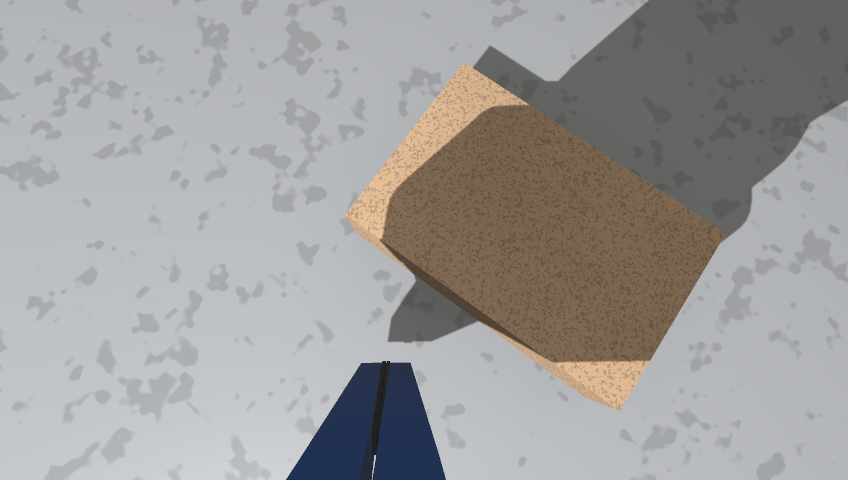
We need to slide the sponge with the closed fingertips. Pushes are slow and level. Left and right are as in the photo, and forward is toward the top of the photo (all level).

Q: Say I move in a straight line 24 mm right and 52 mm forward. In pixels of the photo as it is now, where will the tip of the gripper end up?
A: (456, 217)

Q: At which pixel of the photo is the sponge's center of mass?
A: (525, 233)

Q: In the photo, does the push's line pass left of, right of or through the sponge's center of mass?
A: Left of it

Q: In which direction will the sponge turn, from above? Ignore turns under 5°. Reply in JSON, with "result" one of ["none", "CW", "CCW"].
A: {"result": "CW"}

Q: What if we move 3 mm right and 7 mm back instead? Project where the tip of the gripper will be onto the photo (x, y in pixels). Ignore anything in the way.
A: (395, 391)

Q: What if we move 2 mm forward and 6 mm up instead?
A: (385, 365)

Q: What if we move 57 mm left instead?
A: (211, 370)
